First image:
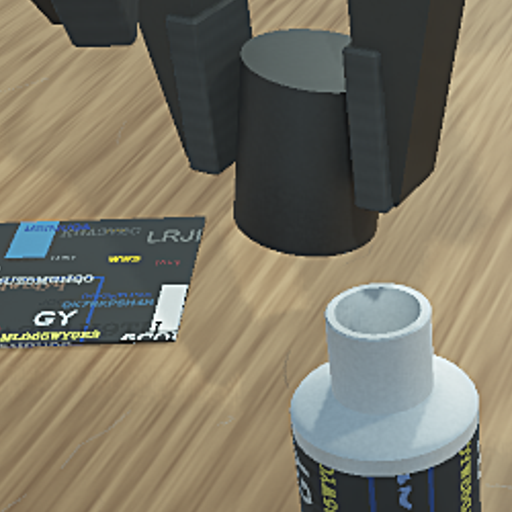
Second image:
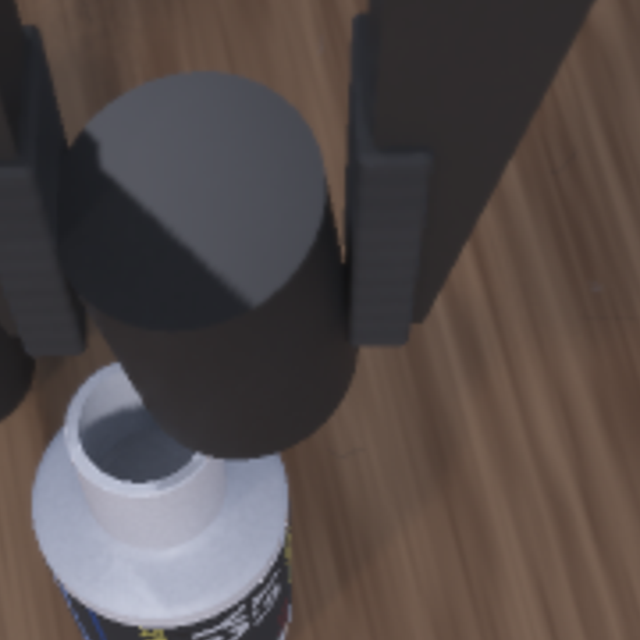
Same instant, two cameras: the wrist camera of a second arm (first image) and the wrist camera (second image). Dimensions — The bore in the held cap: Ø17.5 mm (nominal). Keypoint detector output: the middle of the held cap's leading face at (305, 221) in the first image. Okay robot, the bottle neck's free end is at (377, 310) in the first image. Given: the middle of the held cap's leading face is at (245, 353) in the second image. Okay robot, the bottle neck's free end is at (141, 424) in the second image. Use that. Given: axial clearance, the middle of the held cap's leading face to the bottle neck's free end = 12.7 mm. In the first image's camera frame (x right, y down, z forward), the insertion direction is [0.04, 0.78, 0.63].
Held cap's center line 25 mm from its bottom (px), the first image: (318, 61)
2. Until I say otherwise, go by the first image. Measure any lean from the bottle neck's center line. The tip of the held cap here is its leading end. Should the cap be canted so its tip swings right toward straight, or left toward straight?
Right
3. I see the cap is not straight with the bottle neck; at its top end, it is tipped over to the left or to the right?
It is tipped to the right.
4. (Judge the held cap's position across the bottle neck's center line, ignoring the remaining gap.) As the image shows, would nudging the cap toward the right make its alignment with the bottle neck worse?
No
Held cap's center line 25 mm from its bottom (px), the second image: (186, 201)
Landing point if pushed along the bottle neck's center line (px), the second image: (251, 420)
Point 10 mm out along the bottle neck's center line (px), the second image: (128, 373)
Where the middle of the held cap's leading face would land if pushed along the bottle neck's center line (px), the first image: (313, 294)
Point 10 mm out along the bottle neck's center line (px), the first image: (373, 252)
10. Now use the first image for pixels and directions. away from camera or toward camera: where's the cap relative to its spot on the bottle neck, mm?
away from camera, 6.2 mm
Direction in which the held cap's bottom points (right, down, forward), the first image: [-0.13, 0.78, 0.62]
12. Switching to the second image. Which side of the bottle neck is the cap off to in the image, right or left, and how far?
Right, 11.4 mm
